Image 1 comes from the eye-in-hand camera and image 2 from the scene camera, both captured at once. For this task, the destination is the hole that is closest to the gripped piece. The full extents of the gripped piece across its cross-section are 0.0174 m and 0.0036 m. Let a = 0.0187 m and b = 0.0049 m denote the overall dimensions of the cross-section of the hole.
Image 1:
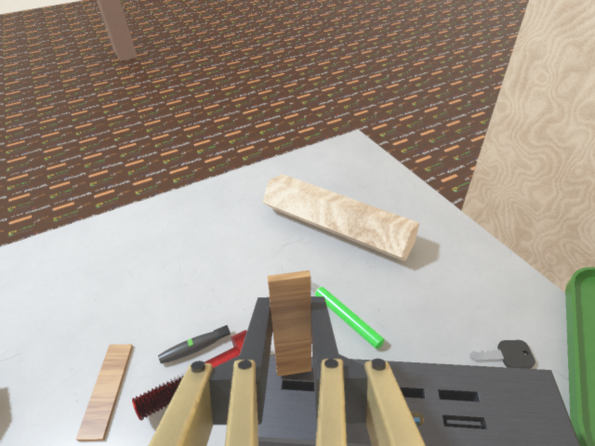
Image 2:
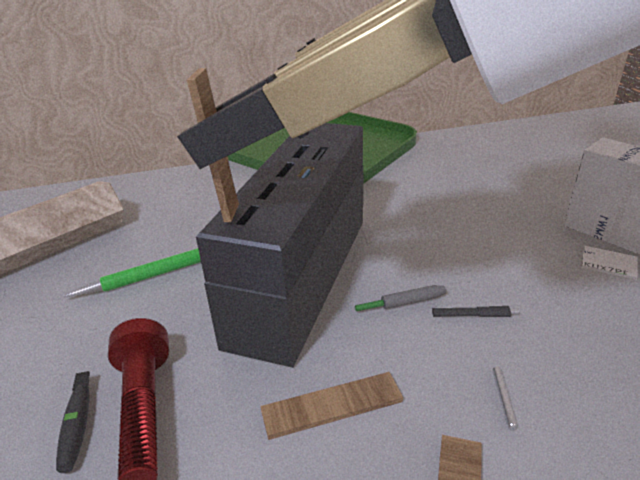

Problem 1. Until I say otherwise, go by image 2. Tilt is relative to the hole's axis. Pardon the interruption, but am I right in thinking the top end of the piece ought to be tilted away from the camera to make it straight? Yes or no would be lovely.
No
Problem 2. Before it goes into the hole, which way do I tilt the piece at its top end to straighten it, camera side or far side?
Camera side
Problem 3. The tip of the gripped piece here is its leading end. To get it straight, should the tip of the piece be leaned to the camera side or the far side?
Lean it 3° to the far side.
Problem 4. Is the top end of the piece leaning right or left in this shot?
Left.
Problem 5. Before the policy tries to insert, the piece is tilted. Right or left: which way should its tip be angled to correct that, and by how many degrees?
Left, 5 degrees
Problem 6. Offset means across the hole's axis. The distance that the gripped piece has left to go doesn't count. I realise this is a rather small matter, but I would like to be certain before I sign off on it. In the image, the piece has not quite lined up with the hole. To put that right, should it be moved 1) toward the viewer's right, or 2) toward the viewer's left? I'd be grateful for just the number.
1
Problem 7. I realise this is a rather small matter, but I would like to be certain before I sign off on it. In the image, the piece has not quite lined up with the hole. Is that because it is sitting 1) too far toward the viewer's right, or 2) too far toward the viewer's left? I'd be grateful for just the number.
2
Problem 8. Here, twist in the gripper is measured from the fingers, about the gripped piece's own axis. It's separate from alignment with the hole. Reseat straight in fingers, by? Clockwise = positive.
+9°
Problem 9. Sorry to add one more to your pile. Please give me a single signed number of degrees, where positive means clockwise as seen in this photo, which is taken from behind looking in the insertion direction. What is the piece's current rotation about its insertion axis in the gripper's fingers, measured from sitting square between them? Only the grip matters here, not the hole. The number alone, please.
-9
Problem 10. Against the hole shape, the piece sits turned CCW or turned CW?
CCW
